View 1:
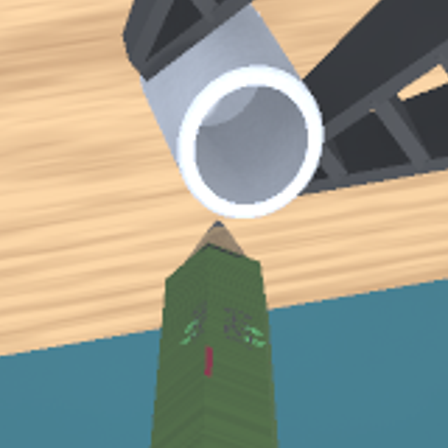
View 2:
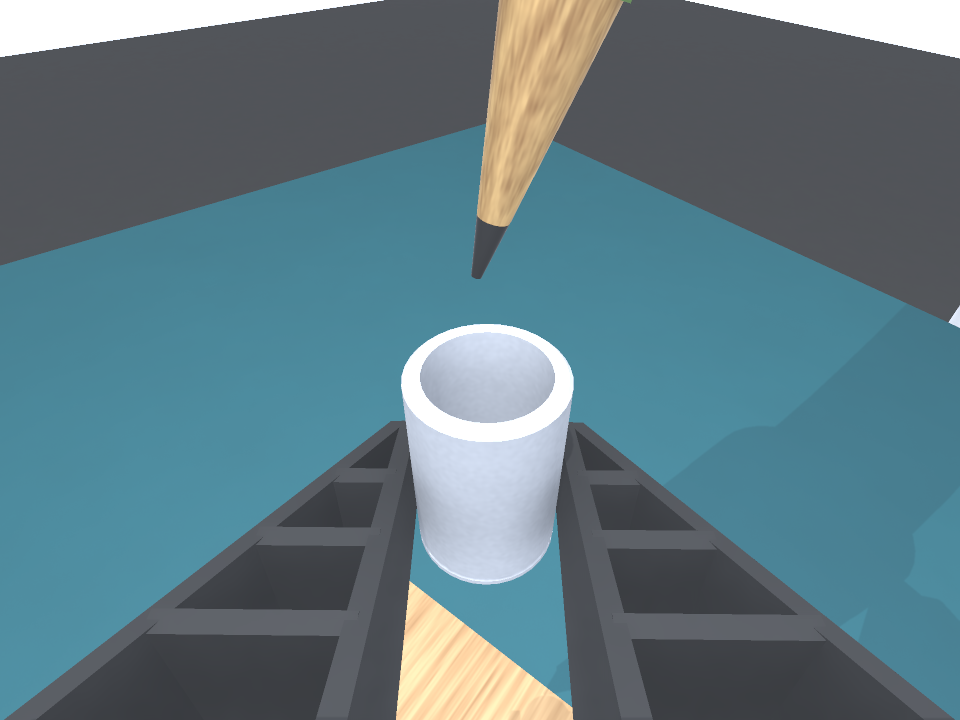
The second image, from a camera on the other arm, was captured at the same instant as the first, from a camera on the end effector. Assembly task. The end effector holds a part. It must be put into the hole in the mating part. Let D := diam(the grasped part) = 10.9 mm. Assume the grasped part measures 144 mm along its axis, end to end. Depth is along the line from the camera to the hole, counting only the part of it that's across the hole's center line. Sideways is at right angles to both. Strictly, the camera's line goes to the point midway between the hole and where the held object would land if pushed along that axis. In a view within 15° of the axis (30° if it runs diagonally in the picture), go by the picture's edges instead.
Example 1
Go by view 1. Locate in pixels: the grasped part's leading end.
[218, 225]
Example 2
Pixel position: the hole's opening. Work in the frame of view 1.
[251, 146]
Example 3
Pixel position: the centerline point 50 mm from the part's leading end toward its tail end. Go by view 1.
[217, 387]
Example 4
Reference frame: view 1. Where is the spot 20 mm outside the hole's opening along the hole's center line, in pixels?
[294, 224]
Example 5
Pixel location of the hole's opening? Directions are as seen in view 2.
[487, 373]
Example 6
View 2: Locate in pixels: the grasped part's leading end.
[476, 276]
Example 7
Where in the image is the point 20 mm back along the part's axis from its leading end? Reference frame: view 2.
[539, 62]
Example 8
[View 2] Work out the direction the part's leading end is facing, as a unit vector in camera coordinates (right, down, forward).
[-0.26, 0.77, 0.59]
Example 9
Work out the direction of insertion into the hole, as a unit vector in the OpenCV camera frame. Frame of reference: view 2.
[0.00, 0.76, 0.65]
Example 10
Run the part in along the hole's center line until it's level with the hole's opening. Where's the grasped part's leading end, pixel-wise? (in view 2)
[476, 325]
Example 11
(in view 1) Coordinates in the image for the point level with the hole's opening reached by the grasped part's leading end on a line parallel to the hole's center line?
[206, 201]
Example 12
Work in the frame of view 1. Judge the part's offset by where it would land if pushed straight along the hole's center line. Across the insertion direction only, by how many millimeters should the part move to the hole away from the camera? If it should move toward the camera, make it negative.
-2.8 mm
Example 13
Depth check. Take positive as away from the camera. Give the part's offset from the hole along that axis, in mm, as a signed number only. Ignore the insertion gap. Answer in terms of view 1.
+2.8
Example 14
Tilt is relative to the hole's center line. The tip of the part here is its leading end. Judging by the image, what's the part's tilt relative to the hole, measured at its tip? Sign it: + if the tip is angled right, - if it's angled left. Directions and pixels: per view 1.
6°
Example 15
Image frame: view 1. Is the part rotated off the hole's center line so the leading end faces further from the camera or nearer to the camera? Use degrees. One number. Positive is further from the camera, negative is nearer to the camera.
+14
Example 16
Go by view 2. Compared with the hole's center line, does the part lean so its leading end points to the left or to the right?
Left
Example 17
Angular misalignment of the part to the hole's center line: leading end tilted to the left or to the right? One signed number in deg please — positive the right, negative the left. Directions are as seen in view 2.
-15
